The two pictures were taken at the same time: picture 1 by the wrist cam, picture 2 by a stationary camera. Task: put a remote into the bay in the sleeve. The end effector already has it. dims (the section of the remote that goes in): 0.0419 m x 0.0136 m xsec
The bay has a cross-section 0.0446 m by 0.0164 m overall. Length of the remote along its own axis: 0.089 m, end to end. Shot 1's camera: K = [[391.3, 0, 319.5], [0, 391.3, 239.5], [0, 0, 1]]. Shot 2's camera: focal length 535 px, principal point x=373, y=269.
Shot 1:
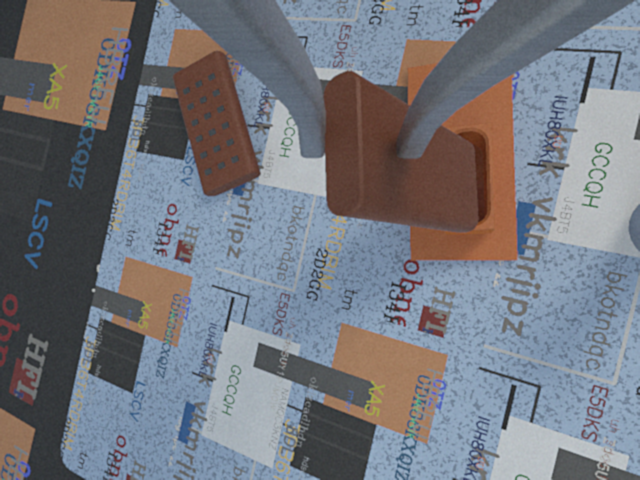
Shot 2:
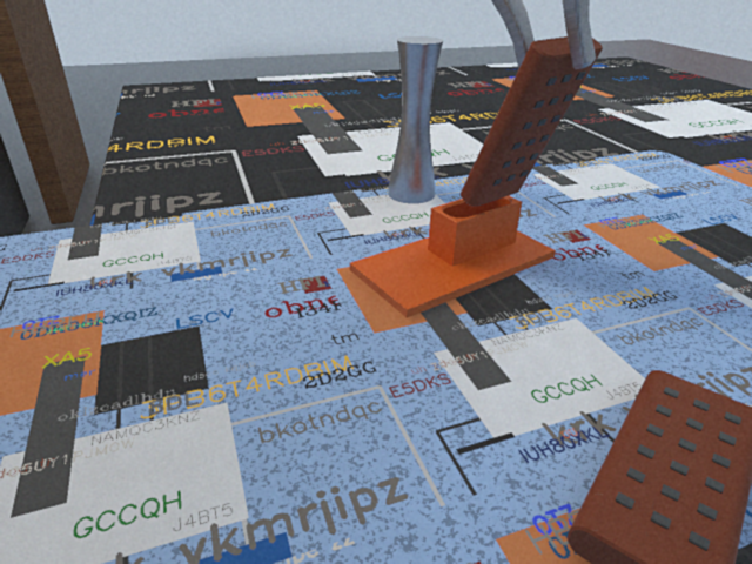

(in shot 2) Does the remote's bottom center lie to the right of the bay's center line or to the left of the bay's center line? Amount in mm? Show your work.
Bottom at x=490, y=192, bay at x=477, y=204
Gap along the axis ≈ 7.3 mm
Pushed straight in, it lands at x=488, y=204
Its miss has a component of 11.1 px to the right
Scale that way ≈ 1.77 px/mm
Offset = 11.1 / 1.77 = 6.3 mm
Answer: 6.3 mm right

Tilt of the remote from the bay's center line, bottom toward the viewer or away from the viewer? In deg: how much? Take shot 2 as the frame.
15° away

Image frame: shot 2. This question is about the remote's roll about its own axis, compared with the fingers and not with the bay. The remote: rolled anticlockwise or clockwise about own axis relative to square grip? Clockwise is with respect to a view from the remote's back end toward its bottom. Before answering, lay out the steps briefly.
Across its bottom, its midline runs from x=483, y=185 to x=497, y=199
Square in the fingers, that would run from x=483, y=185 to x=496, y=199
So it's rolled about 2° anticlockwise
Answer: anticlockwise

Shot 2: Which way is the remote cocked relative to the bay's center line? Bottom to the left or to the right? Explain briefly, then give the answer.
Bottom at x=490, y=192
50 mm back along its center line: x=529, y=118
If it were straight, that would be at x=502, y=102
The difference has a component of 27.9 px to the right
At about 2.02 px/mm, that's 27.9 / 2.02 = 13.8 mm
Its back end leans asin(13.8 / 50) = 16° that way, so its bottom points to the left
Answer: left

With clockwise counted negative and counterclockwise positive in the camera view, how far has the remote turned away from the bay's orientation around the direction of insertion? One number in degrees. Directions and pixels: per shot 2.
+2°

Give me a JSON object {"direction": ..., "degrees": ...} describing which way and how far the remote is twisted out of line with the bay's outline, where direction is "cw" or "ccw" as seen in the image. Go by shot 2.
{"direction": "ccw", "degrees": 2}
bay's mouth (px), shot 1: x=468, y=176
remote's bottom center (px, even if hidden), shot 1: x=461, y=187
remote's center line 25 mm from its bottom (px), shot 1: x=438, y=178
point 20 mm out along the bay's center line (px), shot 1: x=469, y=167
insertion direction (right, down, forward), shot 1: [0.33, 0.06, 0.94]
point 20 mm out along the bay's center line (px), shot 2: x=481, y=171
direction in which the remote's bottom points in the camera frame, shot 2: [-0.23, 0.62, 0.75]
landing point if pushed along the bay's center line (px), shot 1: x=461, y=189
